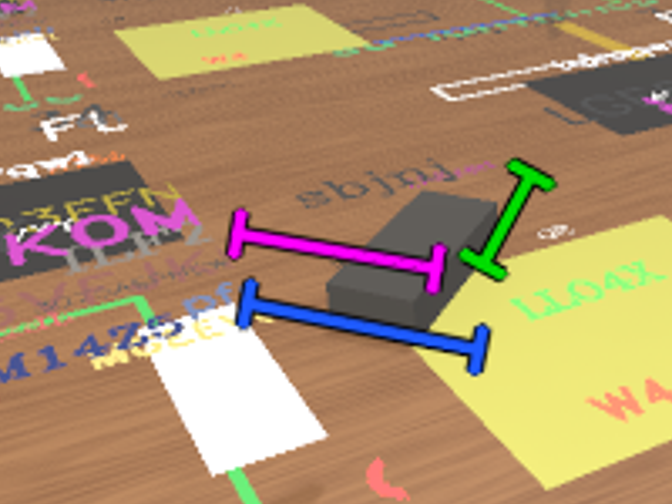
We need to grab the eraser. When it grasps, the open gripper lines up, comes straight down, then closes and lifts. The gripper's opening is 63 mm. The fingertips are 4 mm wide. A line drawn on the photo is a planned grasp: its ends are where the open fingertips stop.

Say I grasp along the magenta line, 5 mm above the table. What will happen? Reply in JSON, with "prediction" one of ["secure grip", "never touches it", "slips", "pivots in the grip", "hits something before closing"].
{"prediction": "hits something before closing"}
